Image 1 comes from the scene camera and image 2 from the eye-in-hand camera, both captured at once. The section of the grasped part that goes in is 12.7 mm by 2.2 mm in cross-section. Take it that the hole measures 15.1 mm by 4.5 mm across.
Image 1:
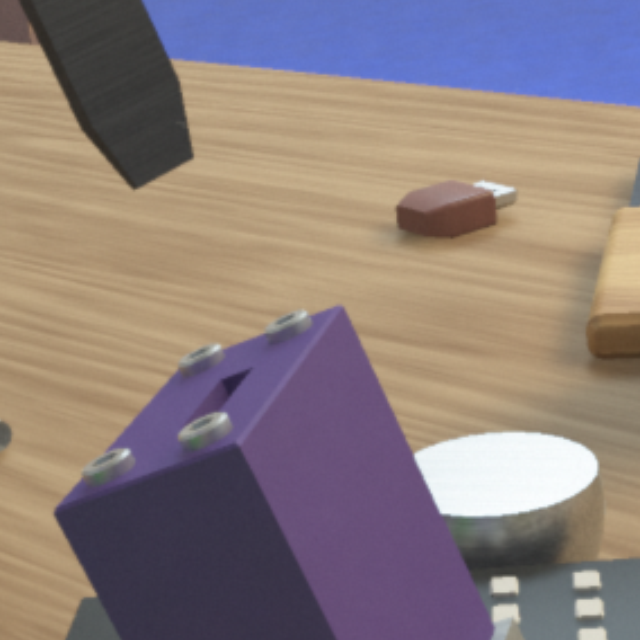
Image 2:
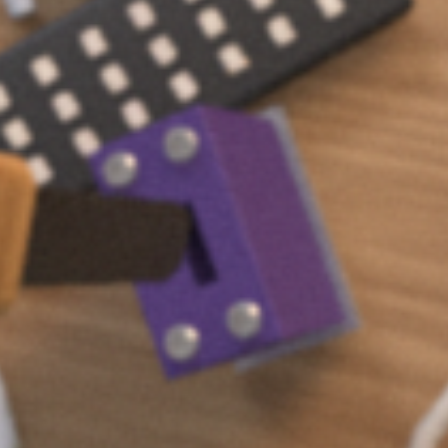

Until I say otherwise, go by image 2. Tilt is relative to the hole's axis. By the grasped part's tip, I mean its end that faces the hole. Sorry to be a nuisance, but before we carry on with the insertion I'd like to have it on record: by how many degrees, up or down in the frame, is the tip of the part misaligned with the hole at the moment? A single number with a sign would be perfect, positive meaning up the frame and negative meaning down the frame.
-2°
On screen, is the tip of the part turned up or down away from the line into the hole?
down
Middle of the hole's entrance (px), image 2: (193, 244)
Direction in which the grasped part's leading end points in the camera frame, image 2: [0.35, 0.02, 0.94]
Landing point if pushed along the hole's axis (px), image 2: (231, 239)
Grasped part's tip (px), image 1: (163, 174)
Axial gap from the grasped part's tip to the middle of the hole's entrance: 25 mm
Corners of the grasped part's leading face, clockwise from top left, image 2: (184, 215), (191, 217), (181, 267), (175, 266)
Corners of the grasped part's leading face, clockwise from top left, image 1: (132, 190), (188, 160), (194, 158), (138, 188)
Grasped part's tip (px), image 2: (183, 241)
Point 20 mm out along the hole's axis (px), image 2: (154, 246)
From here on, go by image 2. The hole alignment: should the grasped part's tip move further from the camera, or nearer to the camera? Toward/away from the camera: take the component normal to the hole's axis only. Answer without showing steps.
Further
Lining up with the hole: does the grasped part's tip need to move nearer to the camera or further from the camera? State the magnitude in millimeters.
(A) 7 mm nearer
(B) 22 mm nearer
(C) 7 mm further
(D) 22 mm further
C
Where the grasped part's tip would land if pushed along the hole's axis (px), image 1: (266, 382)
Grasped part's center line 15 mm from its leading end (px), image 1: (101, 43)
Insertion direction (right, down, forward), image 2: [0.35, -0.01, 0.94]
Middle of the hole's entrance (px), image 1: (218, 396)
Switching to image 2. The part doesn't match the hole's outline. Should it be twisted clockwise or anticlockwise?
anticlockwise
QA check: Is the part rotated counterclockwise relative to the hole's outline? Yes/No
No
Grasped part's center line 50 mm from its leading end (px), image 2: (53, 237)
